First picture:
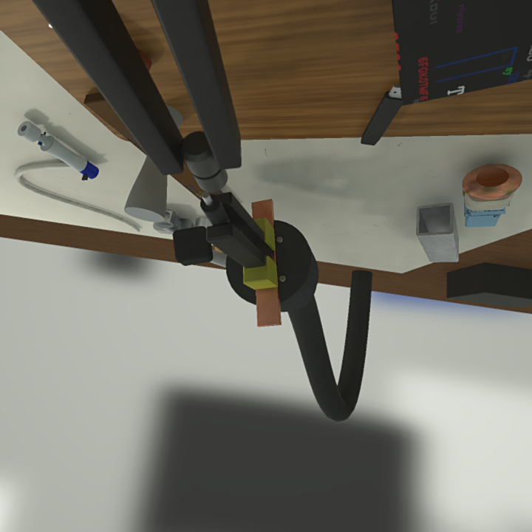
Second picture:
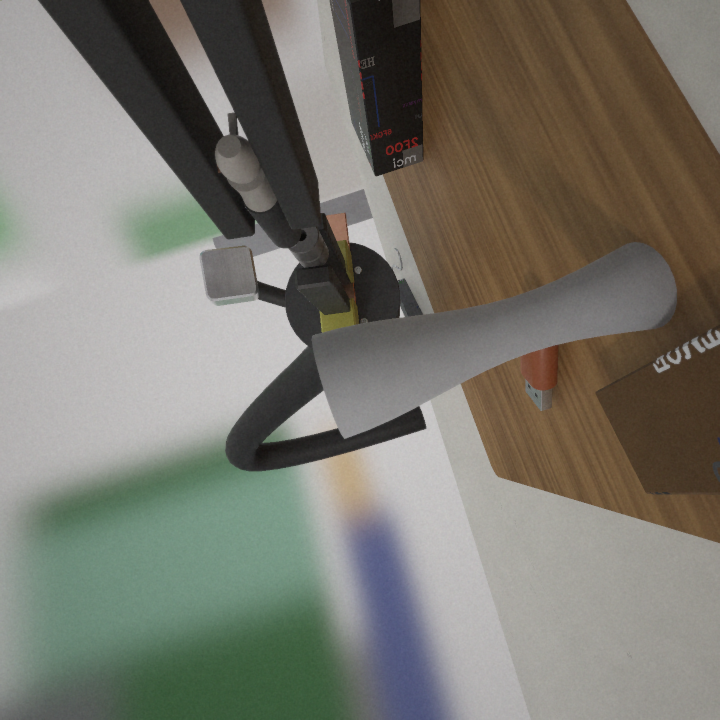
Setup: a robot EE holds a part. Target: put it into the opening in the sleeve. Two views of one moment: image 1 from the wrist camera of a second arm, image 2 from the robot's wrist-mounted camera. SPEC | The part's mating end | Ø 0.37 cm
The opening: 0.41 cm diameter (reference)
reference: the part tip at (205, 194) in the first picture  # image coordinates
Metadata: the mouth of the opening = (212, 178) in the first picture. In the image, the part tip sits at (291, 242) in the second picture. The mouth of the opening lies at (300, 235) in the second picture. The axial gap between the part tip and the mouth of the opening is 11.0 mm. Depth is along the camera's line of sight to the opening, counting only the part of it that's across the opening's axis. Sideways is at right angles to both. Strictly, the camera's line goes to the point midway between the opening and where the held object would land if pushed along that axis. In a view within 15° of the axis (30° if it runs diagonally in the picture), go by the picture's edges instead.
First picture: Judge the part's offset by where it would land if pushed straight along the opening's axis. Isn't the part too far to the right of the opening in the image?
No
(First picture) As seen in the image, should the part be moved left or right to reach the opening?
Right
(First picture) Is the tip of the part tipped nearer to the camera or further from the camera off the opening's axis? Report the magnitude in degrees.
2° nearer
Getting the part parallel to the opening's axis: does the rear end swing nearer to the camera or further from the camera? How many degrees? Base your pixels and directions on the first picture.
2° nearer
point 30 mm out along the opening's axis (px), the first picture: (226, 208)
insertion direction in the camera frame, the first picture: [-0.08, -0.28, -0.96]
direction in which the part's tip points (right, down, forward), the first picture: [-0.07, -0.25, -0.97]
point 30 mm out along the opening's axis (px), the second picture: (277, 199)
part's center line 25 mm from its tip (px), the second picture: (273, 213)
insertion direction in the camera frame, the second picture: [0.09, 0.07, 0.99]
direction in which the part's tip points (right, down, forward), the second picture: [0.05, 0.06, 1.00]
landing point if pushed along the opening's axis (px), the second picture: (299, 252)
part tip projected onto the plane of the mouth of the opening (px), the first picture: (198, 182)
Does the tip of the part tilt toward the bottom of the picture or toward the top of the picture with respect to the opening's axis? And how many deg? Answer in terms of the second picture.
1° up
